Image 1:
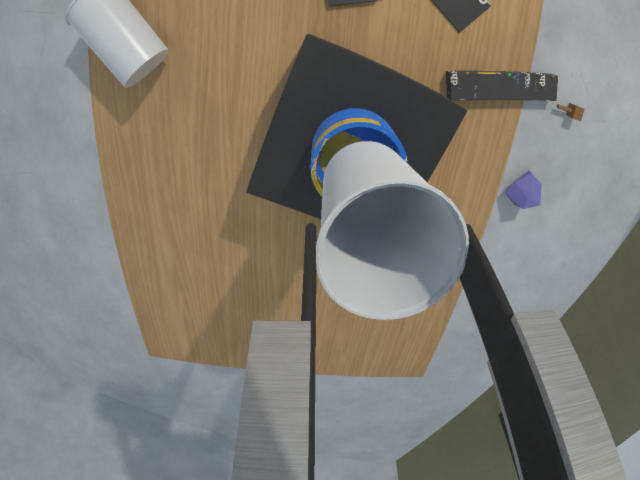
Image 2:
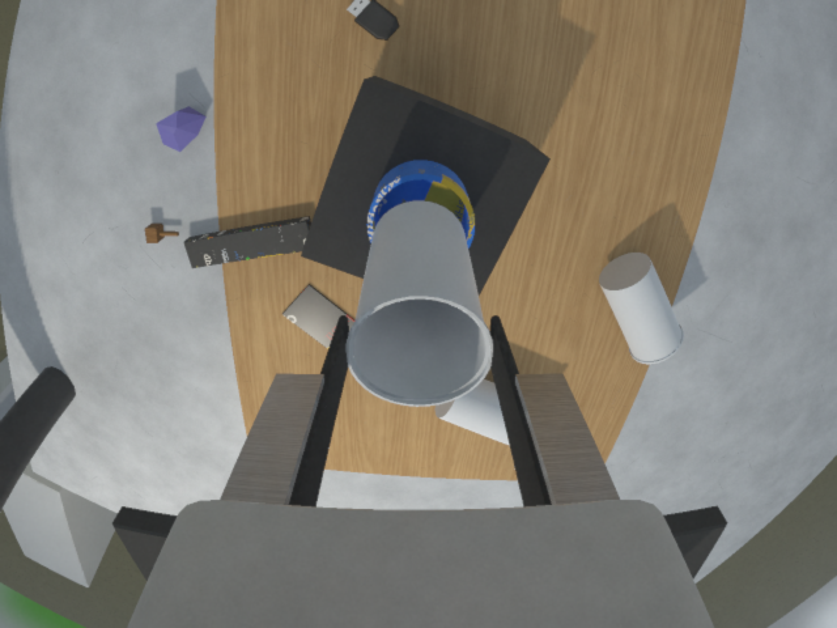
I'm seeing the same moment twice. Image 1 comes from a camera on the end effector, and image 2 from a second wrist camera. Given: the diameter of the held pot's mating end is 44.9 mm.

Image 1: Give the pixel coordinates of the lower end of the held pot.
(365, 183)

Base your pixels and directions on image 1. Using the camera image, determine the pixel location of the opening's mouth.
(359, 169)

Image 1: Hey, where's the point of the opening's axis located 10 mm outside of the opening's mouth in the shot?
(361, 175)

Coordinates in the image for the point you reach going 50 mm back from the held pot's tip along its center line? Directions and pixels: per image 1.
(380, 220)

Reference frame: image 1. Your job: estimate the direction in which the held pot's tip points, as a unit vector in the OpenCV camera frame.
[0.00, -0.43, 0.90]

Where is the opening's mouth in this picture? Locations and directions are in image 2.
(421, 226)

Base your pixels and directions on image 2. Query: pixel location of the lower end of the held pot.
(419, 243)

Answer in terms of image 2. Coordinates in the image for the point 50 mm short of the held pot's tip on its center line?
(419, 304)

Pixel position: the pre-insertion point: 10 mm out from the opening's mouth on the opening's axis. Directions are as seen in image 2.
(421, 233)

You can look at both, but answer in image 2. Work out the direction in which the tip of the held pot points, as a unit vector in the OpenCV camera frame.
[0.00, -0.60, 0.80]

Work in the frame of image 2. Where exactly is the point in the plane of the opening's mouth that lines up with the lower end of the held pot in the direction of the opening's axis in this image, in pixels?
(419, 227)

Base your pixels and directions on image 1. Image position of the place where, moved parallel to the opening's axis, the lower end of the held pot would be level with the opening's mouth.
(361, 167)

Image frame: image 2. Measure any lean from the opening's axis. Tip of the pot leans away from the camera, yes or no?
No

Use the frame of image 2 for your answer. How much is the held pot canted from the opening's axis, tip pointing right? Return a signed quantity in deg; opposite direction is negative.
0.1

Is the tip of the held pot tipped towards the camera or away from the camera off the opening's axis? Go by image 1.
away

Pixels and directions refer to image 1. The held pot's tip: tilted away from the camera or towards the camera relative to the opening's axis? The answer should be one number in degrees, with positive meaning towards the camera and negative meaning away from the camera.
-6.8
